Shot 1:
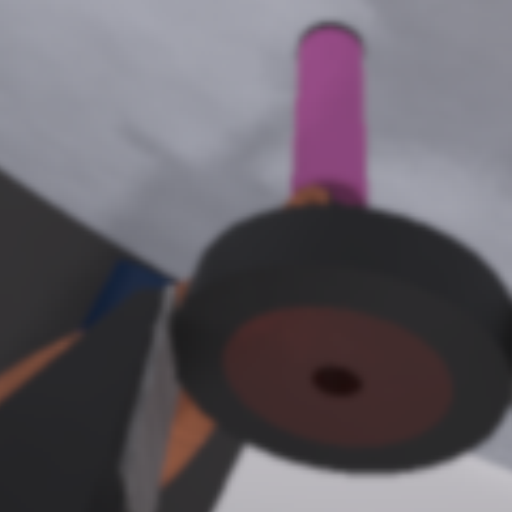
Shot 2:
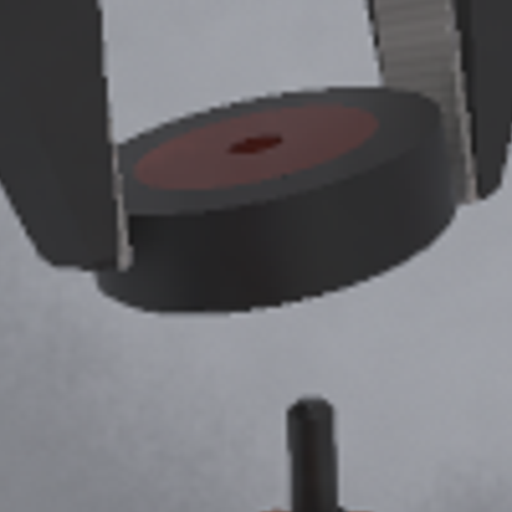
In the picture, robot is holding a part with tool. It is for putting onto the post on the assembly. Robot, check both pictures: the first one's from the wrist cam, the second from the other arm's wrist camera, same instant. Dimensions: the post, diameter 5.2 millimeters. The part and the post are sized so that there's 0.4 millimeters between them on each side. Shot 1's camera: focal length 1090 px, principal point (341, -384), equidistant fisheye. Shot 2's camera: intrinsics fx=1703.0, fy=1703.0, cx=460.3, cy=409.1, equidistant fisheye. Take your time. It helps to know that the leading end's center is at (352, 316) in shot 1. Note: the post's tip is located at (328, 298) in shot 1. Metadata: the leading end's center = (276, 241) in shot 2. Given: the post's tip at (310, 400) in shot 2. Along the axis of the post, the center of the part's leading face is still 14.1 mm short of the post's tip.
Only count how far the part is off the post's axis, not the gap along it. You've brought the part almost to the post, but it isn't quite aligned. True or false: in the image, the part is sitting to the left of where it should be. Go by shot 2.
True
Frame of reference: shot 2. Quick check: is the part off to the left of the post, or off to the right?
It's off to the left.
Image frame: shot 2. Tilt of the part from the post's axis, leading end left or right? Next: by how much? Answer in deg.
right, 10°
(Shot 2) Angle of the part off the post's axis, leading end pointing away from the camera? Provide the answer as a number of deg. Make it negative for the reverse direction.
4
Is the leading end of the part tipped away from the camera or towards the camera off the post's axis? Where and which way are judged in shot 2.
away
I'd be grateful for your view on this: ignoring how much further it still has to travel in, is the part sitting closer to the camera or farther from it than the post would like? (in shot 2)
farther
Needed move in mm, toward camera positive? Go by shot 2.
12 mm
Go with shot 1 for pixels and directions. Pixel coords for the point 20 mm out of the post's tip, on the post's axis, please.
(327, 408)
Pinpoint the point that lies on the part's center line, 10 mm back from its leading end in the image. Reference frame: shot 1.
(338, 374)
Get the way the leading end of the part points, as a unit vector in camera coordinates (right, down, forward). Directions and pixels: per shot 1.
[0.17, -0.18, 0.97]
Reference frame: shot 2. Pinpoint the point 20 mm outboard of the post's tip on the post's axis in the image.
(304, 215)
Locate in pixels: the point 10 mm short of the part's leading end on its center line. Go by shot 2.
(257, 155)
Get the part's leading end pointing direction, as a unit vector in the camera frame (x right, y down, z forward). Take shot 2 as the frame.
[0.16, 0.89, 0.43]
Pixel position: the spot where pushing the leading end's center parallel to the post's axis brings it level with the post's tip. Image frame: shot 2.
(280, 363)
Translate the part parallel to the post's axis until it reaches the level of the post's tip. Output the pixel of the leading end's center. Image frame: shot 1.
(351, 240)
